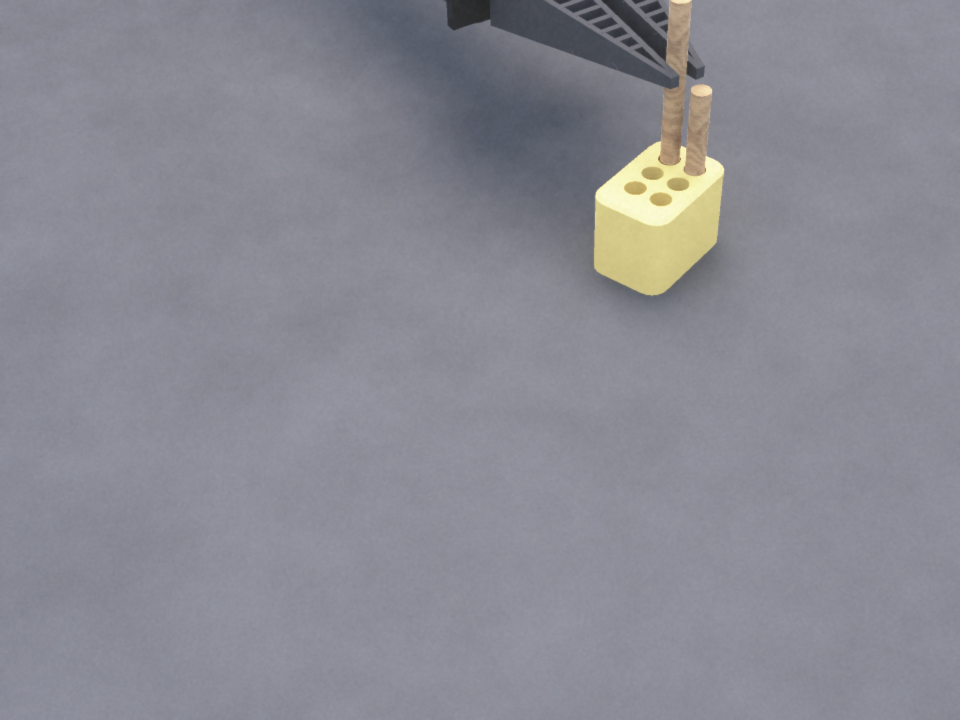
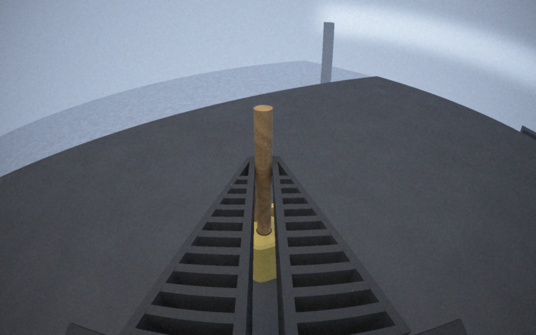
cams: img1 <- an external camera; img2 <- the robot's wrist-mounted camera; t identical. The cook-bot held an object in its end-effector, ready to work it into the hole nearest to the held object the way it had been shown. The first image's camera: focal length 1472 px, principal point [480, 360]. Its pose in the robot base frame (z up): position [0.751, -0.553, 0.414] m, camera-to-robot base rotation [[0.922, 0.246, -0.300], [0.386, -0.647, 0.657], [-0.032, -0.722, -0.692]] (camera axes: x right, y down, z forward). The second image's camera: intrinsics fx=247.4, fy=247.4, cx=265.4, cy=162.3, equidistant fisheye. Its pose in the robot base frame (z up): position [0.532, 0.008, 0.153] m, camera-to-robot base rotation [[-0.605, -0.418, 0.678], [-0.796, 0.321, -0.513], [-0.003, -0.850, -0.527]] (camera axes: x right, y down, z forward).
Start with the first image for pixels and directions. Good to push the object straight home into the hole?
Yes. It's lined up and straight, so push it straight in.

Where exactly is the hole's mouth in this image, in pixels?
[669, 158]

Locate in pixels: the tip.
[669, 159]

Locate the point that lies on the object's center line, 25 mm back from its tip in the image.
[673, 109]

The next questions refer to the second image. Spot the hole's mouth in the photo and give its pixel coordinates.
[264, 230]

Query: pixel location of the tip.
[264, 229]

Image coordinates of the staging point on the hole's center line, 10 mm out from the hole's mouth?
[264, 218]

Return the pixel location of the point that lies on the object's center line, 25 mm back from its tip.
[263, 198]

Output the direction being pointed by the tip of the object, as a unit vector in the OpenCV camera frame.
[0.00, 0.85, 0.53]

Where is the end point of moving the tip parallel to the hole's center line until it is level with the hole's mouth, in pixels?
[264, 229]

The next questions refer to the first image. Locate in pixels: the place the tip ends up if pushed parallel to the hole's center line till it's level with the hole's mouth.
[669, 159]
